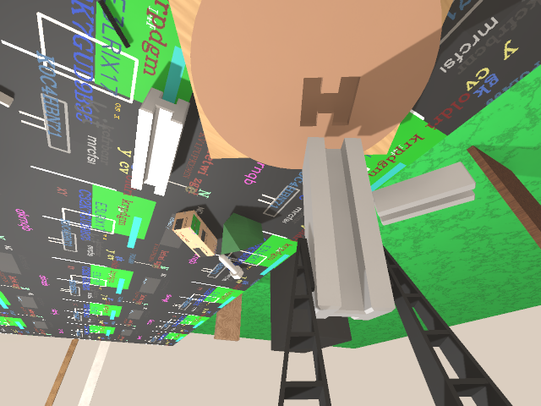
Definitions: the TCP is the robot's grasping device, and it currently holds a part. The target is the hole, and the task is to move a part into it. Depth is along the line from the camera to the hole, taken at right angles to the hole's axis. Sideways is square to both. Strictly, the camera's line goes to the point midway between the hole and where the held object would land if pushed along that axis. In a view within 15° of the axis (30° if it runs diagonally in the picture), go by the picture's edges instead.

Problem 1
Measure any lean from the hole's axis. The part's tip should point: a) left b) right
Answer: a

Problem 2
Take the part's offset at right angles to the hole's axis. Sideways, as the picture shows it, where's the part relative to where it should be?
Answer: Too far left

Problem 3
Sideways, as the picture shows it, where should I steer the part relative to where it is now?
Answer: Further right

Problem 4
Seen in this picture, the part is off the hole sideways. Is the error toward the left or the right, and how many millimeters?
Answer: Toward the left, 7.0 mm

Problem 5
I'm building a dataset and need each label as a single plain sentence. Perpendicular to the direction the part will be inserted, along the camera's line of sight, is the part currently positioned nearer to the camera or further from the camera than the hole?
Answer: It is positioned further from the camera.

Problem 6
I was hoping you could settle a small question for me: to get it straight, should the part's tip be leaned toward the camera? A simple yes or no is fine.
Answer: No

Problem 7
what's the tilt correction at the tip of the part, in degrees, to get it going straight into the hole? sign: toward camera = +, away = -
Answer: -6°

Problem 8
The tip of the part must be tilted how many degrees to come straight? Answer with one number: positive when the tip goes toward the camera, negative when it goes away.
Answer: -6°
